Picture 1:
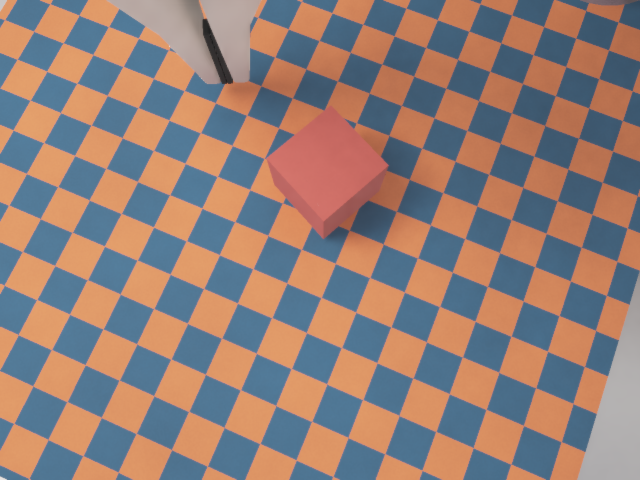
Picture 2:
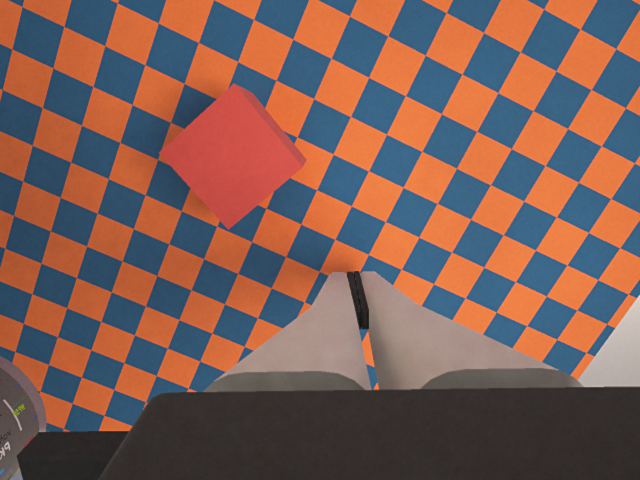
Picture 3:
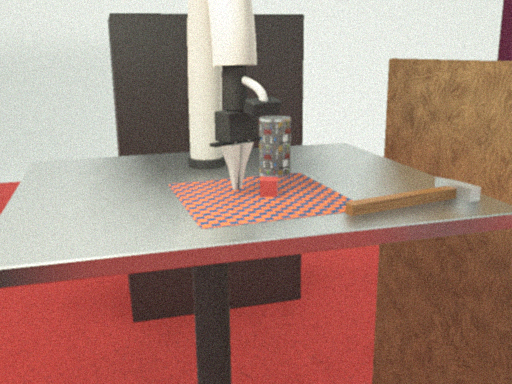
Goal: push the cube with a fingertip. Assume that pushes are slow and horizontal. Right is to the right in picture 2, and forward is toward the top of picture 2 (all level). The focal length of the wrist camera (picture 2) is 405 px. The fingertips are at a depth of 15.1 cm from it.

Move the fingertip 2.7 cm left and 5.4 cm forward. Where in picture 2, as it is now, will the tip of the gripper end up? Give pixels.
(275, 128)

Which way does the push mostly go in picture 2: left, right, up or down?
up

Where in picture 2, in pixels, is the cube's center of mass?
(241, 156)

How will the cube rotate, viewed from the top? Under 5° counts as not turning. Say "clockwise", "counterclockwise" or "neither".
counterclockwise
